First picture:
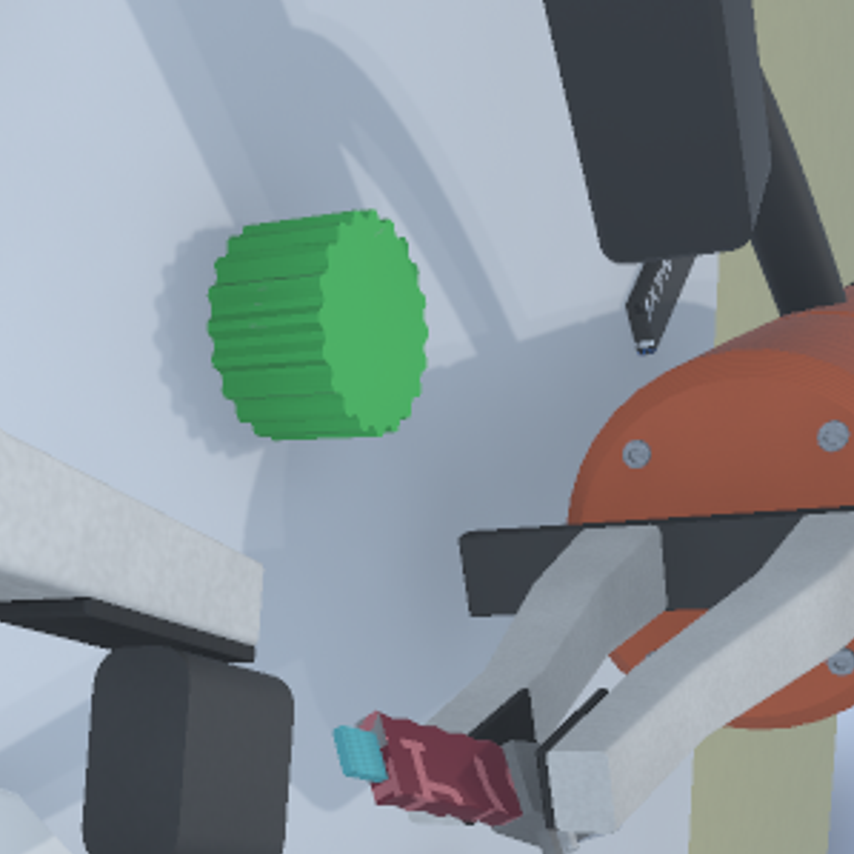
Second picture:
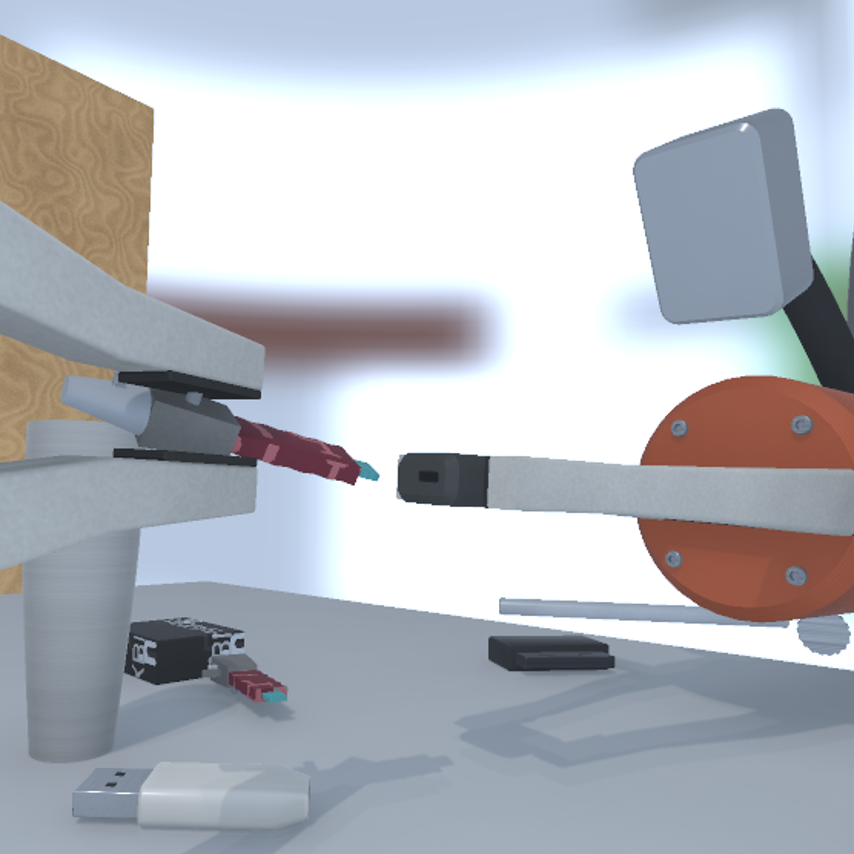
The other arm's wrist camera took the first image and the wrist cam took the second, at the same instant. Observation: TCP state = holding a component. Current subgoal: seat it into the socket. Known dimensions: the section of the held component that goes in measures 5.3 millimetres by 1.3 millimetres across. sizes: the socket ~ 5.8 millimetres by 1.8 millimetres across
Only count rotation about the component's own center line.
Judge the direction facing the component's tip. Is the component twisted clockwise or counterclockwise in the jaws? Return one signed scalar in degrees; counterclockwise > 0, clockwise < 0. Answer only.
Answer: 25
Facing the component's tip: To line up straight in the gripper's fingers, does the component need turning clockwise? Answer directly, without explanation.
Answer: Yes
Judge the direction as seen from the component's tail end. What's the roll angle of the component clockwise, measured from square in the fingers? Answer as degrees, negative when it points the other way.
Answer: 25
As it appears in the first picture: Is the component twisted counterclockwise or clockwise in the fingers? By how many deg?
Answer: Counterclockwise, 25°
